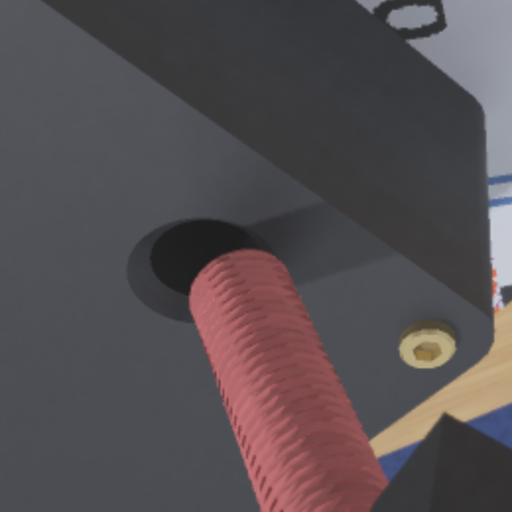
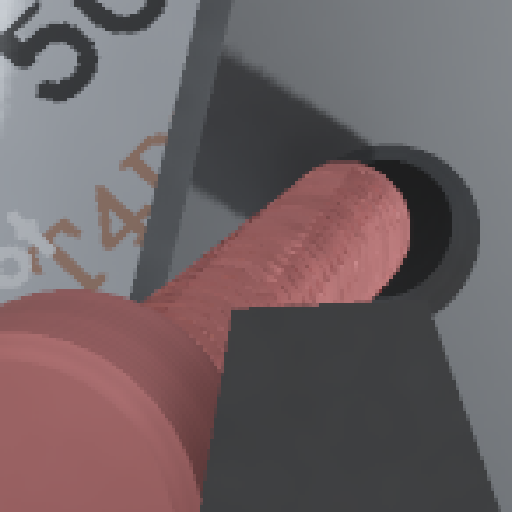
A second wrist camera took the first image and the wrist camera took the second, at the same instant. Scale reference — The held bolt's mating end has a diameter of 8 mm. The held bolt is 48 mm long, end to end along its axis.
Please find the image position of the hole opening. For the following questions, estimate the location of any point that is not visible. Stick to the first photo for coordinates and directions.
(204, 271)

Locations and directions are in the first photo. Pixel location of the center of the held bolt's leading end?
(239, 289)

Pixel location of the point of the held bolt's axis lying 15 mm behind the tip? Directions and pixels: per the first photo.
(281, 391)

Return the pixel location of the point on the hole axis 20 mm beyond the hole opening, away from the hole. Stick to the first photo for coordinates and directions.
(169, 463)

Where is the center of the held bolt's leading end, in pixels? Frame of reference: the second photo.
(347, 227)

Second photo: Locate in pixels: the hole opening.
(383, 239)

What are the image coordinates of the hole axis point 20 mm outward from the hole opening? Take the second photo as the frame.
(411, 393)

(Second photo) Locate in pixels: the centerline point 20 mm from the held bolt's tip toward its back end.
(240, 326)

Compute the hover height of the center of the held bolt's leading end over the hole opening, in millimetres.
3.1

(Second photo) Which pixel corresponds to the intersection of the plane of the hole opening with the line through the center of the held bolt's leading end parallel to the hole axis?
(344, 207)

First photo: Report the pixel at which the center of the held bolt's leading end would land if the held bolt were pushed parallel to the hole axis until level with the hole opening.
(243, 263)

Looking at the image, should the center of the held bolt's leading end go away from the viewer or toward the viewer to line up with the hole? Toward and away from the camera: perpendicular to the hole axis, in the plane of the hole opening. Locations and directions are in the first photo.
Away

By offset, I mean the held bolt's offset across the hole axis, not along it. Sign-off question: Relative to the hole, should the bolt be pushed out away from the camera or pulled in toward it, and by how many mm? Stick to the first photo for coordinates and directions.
Out away from the camera, 1.3 mm

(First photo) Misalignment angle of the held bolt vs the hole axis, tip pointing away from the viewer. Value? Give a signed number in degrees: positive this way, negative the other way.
14

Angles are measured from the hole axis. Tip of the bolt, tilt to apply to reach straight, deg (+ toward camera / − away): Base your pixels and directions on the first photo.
14°

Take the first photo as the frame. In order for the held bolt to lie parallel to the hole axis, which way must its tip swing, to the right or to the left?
Right

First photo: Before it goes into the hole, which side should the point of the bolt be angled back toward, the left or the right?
It should be angled back toward the right.

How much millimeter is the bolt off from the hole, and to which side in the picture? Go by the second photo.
2.0 mm to the left

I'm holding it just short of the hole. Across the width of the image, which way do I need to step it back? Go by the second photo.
To the right.
